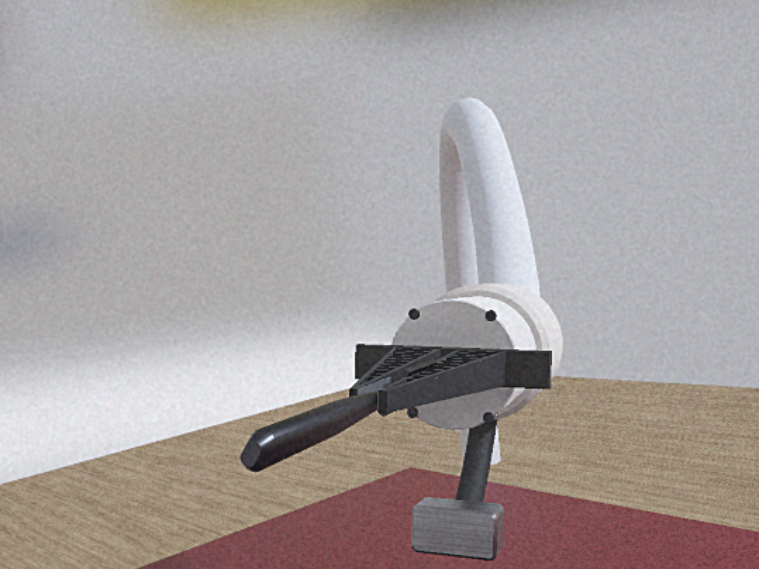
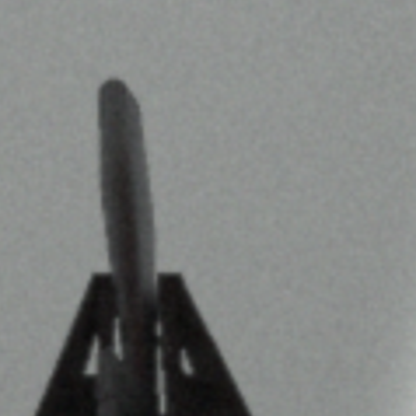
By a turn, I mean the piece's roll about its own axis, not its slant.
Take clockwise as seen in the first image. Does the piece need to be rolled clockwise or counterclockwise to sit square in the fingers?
counterclockwise
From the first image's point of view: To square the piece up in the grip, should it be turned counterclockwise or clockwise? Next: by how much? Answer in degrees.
30° counterclockwise
